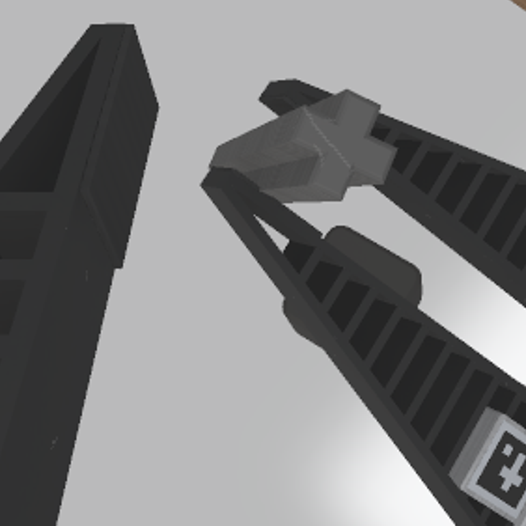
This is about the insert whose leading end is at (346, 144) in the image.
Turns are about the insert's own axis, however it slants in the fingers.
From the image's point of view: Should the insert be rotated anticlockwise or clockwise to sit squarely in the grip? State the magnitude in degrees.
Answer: clockwise, 11°

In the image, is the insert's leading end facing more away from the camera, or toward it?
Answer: toward

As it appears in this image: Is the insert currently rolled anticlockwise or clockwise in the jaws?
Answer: anticlockwise
